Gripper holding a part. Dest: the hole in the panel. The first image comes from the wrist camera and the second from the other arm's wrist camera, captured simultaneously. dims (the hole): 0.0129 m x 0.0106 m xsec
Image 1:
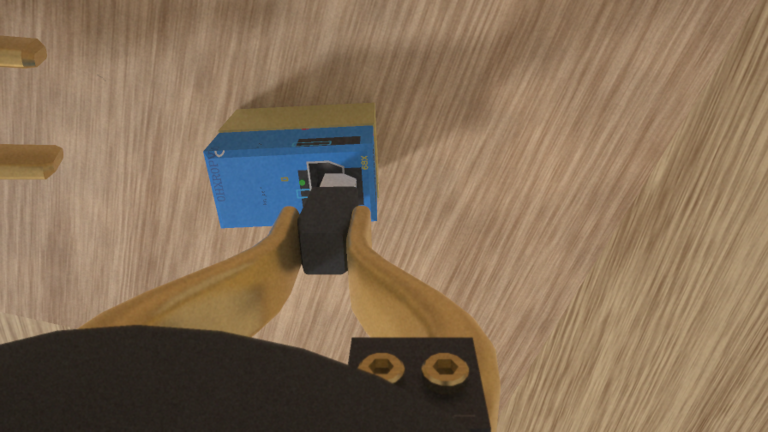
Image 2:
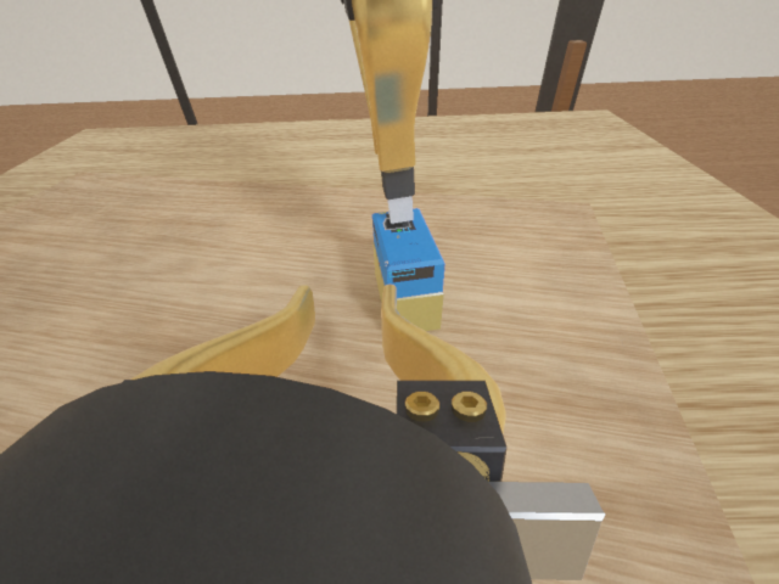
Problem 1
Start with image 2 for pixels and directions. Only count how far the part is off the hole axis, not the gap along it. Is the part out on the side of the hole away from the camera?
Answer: Yes
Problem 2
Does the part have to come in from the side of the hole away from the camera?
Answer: Yes
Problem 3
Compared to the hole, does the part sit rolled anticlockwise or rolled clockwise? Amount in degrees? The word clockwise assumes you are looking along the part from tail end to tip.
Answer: Clockwise, 1°
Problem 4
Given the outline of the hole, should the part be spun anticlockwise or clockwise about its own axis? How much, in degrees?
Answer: Anticlockwise, 1°
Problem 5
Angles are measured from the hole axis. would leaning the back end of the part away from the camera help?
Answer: yes
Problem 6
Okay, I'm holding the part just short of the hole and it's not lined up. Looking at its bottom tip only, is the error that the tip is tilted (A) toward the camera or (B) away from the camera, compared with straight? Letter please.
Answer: B
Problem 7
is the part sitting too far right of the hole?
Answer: yes
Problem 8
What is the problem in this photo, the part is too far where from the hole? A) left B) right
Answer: B
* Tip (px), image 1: (341, 191)
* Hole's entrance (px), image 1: (327, 181)
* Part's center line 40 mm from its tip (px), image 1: (324, 249)
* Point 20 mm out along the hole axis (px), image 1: (320, 209)
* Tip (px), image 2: (400, 217)
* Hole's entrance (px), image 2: (396, 223)
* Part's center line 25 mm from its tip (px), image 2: (397, 175)
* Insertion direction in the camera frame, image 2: [0.03, 0.75, 0.67]
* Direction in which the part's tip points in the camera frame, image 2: [0.09, 0.71, 0.70]
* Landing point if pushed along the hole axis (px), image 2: (400, 218)
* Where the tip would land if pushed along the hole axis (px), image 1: (341, 190)
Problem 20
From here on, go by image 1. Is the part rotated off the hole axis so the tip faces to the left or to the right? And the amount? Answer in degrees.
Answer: Right, 3°
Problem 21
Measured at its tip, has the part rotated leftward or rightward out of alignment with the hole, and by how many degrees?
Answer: Rightward, 3°
